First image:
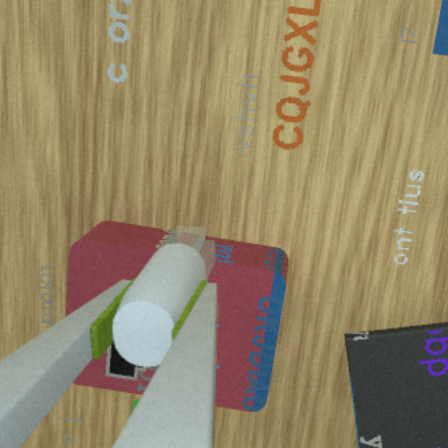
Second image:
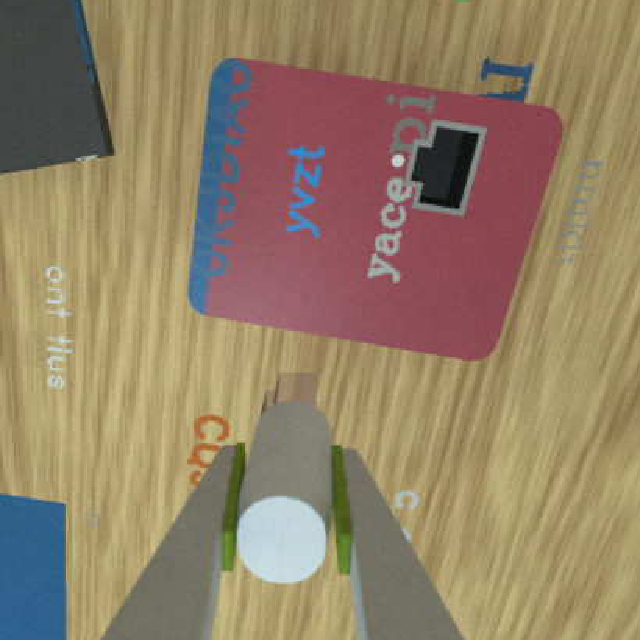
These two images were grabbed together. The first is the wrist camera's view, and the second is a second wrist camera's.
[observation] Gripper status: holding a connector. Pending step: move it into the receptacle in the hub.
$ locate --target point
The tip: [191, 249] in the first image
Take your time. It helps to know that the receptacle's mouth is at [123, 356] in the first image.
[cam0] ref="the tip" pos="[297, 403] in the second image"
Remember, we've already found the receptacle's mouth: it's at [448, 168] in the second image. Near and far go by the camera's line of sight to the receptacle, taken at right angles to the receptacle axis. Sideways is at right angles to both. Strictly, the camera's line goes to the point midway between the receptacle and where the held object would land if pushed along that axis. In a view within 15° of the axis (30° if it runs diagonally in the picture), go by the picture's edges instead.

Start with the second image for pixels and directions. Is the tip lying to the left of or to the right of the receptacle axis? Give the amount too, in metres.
Left, 0.0235 m
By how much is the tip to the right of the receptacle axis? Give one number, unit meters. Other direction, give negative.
-0.0235
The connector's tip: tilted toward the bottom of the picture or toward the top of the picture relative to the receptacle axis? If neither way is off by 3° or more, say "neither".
neither
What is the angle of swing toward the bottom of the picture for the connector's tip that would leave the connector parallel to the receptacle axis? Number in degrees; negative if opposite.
-1
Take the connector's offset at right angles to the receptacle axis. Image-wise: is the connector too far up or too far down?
Too far down
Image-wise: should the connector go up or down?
Up
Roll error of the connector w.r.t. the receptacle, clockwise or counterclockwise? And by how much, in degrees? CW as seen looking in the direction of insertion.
Counterclockwise, 8°
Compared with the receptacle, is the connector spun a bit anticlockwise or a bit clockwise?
anticlockwise
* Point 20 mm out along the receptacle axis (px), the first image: [99, 395]
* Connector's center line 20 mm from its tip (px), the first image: [173, 281]
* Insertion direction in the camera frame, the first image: [0.03, -0.29, 0.96]
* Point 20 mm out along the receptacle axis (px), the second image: [470, 179]
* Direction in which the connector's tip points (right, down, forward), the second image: [0.11, -0.42, 0.90]
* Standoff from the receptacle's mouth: 0.0159 m
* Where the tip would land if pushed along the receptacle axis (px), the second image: [301, 372]
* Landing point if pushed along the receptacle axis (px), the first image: [203, 230]
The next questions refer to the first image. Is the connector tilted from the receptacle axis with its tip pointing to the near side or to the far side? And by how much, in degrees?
0°
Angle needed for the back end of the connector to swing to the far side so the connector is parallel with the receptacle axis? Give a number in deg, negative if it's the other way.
0
